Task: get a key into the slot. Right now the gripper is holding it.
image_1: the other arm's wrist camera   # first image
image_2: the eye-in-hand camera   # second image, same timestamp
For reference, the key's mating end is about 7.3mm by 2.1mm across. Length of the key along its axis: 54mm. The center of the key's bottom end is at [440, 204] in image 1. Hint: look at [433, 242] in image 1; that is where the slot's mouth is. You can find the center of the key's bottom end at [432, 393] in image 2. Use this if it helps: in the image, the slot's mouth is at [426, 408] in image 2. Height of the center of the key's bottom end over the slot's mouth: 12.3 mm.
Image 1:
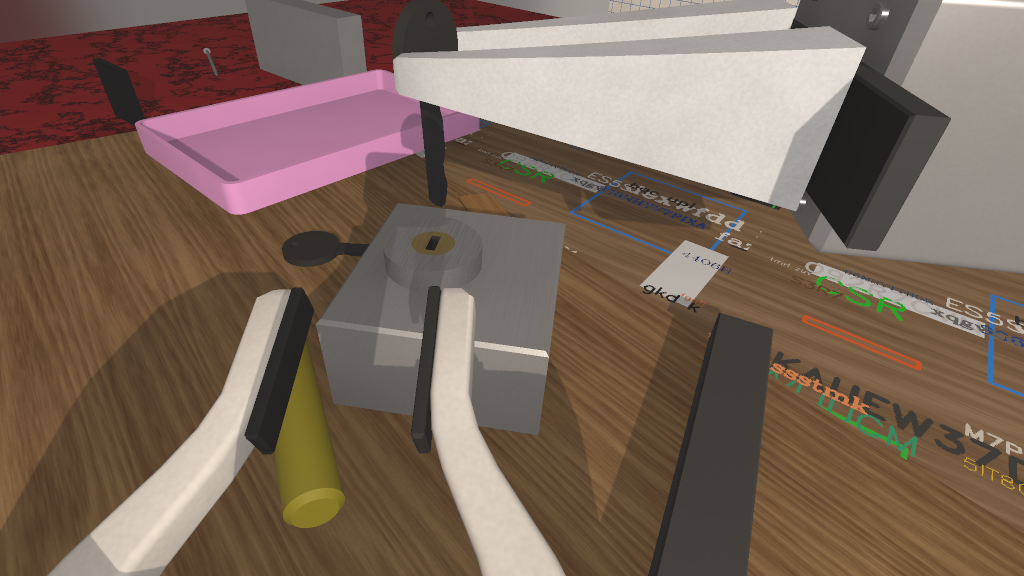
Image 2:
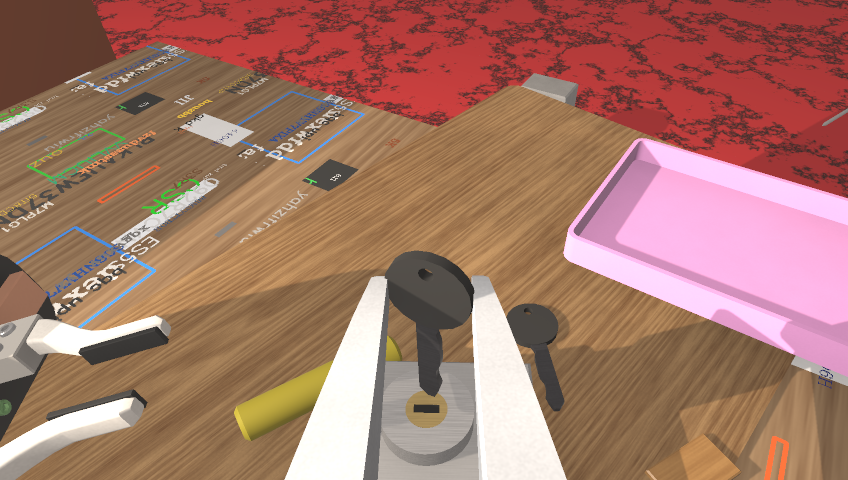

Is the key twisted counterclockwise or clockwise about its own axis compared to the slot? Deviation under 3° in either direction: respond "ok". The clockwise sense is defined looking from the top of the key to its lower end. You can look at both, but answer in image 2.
Clockwise
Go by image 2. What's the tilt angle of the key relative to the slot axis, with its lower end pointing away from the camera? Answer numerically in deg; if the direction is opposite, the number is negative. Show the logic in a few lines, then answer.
Lower end at [432, 393]
50 mm back along its center line: [428, 269]
If it were straight, that would be at [429, 276]
The difference has a component of 7.5 px away from the camera
At about 3.03 px/mm, that's 7.5 / 3.03 = 2.5 mm
Its top leans asin(2.5 / 50) = 3° that way, so its lower end points towards the camera
Answer: -3
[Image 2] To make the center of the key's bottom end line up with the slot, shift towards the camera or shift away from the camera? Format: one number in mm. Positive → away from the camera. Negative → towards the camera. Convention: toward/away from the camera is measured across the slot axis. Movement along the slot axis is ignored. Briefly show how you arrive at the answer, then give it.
Image 2: lower end at [432, 393], slot at [426, 408]
Image 1: lower end at [440, 204], slot at [433, 242]
Let g be the gap along the axis, d the offset away from image 2's camera, and s the offset to the right in image 2
s ≈ 2.0 mm
In image 2 it looks 4.4 mm out along the axis: 0.51 g + 0.86 d - 0.01 s = 4.4
In image 1 it looks 11.2 mm out along the axis: 0.84 g + 0.11 d + 0.53 s = 11.2
Solving: g = 12.4 mm, d = -2.2 mm
Answer: 2.2
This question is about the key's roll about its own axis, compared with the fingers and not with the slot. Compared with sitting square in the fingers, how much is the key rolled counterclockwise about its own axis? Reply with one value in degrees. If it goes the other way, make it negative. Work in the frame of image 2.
-21
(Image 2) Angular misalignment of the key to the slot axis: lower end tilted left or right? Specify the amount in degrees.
0°
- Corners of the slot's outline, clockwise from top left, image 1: [432, 235], [441, 236], [434, 250], [424, 249]
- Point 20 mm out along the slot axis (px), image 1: [430, 183]
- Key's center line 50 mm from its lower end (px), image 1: [424, 18]
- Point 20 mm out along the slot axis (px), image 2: [424, 372]
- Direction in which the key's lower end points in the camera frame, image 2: [0.02, 0.76, 0.65]
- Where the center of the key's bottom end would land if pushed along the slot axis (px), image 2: [433, 414]
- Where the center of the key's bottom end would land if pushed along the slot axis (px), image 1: [441, 240]
